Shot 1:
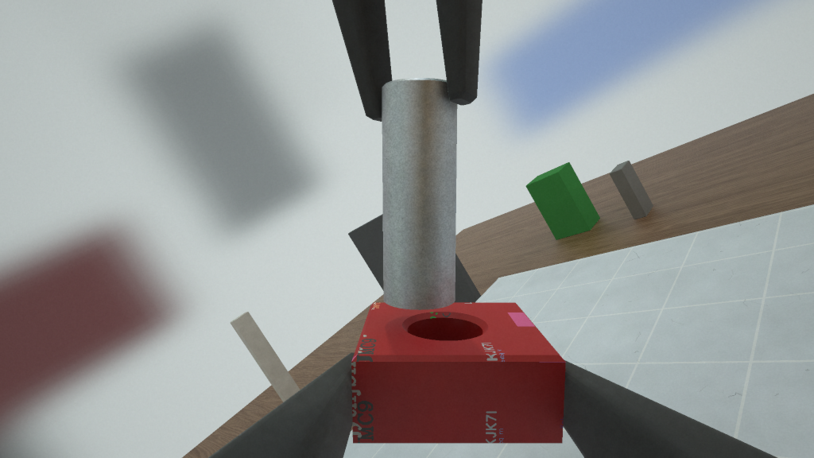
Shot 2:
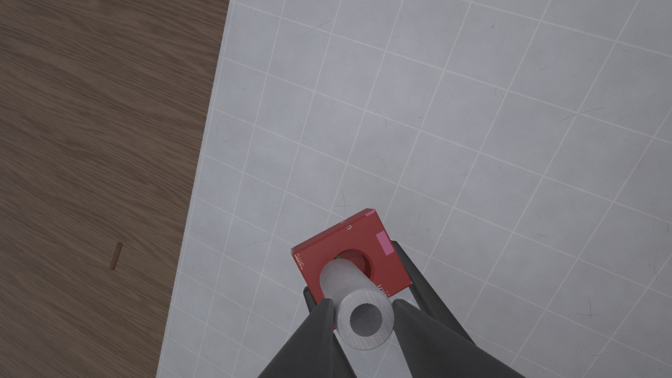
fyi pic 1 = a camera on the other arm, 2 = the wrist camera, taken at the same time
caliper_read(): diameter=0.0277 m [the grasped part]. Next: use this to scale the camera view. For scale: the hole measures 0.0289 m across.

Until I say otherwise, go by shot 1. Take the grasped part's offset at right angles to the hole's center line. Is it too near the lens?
No

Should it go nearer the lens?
Yes

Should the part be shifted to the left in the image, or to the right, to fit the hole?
It should be shifted to the right.

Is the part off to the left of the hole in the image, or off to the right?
It's off to the left.

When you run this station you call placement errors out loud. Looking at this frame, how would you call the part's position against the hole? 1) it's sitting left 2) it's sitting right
1
